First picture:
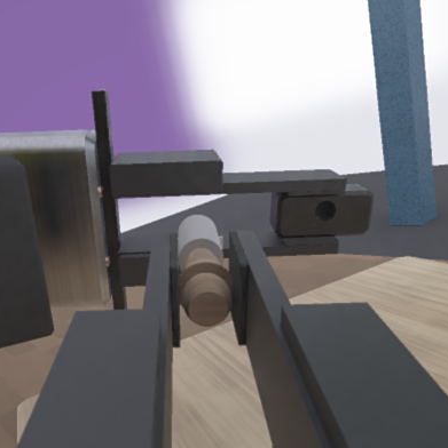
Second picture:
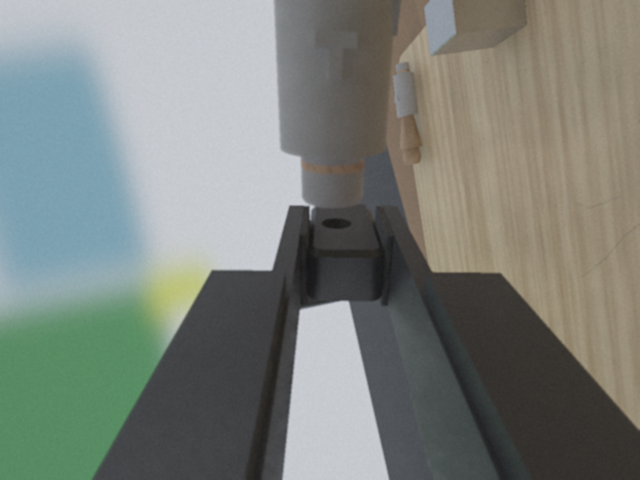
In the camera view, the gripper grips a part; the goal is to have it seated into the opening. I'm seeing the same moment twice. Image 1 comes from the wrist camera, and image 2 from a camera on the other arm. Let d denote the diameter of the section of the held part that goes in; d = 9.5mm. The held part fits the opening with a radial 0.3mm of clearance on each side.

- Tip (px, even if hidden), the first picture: (196, 227)
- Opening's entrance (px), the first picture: (325, 211)
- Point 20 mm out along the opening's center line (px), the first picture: (340, 223)
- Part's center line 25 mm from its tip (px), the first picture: (199, 247)
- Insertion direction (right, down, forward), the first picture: [-0.02, -0.41, 0.91]
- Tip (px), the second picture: (332, 198)
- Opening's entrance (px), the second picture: (336, 223)
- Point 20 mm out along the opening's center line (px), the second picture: (337, 162)
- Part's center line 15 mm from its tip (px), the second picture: (333, 96)
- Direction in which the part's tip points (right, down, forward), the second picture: [0.00, 0.91, 0.43]
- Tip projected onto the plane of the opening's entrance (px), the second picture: (329, 343)
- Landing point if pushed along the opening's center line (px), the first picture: (192, 209)
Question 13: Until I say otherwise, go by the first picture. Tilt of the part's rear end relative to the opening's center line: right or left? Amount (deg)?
1 deg left
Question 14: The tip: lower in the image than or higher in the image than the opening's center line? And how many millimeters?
1.0 mm higher
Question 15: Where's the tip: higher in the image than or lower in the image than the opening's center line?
Higher
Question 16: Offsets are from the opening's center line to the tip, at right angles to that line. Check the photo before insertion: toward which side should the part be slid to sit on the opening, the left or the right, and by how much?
The right, 63.5 mm
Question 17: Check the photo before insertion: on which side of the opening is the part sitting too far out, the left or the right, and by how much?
The left, 63.5 mm
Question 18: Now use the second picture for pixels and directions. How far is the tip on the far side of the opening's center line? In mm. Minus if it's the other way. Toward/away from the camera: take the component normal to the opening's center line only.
-63.5
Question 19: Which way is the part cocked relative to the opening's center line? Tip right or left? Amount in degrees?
0 deg
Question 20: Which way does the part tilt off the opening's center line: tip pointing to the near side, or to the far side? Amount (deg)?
1 deg to the far side
